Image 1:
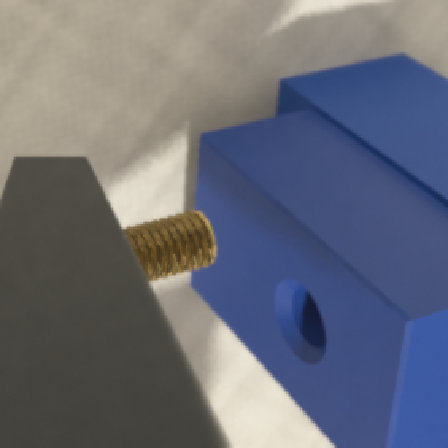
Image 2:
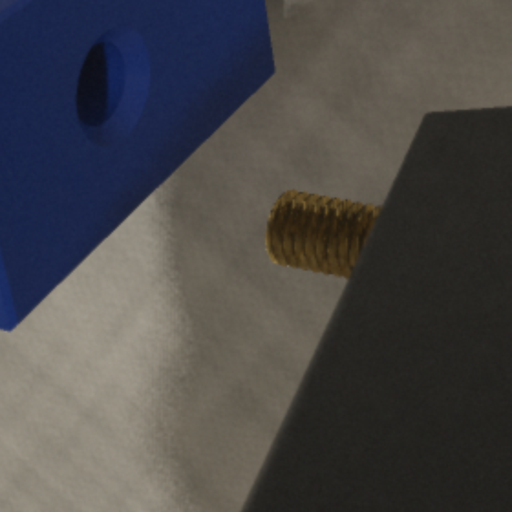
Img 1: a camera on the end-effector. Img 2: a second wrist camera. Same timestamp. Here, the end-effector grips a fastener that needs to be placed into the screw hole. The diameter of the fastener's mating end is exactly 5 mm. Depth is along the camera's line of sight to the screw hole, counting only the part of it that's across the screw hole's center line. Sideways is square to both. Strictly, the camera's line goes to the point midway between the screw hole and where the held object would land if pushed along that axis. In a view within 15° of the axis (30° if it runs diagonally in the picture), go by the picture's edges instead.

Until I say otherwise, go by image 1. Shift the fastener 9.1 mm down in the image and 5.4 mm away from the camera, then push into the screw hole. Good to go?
Yes. It's already straight, so go ahead.
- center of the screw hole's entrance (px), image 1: (299, 321)
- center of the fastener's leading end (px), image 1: (202, 237)
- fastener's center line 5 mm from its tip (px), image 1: (151, 251)
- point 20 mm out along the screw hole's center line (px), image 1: (103, 382)
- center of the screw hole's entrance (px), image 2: (114, 86)
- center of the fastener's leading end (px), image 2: (283, 226)
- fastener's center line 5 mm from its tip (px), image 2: (350, 239)
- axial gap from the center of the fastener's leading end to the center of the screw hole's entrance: 9.7 mm
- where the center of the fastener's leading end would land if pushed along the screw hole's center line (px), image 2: (159, 202)
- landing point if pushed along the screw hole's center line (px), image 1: (295, 212)
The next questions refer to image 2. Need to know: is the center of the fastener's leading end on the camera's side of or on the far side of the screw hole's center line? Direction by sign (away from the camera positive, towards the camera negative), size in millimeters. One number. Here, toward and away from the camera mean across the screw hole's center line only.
+8.0
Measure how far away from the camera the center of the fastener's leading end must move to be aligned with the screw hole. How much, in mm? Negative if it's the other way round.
-8.0
